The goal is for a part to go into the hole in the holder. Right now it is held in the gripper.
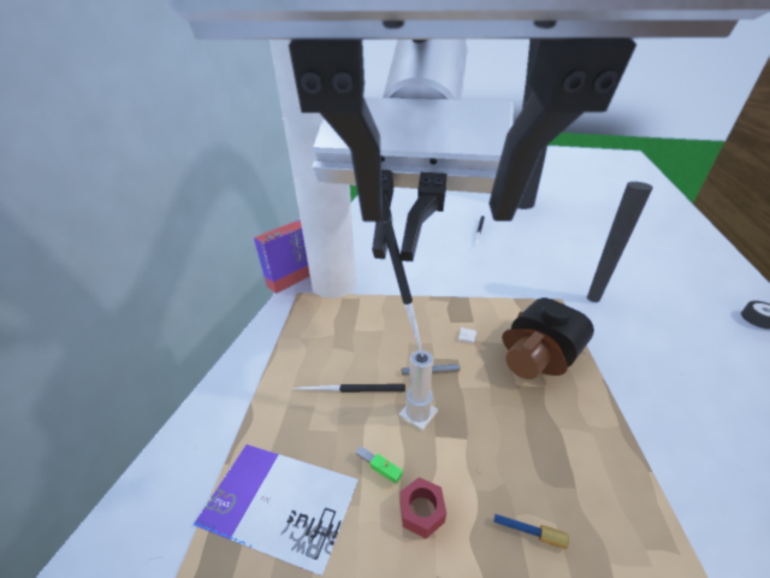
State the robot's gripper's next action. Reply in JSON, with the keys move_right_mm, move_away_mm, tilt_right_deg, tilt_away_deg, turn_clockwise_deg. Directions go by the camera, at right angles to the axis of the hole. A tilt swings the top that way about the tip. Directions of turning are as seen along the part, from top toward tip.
{"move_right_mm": -0.6, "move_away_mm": -0.1, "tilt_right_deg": 17, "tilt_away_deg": -19, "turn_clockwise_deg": 0}
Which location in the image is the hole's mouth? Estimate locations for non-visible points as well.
(421, 358)
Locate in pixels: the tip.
(422, 355)
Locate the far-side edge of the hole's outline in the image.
(421, 353)
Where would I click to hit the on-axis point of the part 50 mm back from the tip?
(403, 285)
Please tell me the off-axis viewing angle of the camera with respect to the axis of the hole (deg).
42.7°
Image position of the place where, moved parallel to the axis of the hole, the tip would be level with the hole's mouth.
(422, 358)
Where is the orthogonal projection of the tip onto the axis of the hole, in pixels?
(421, 356)
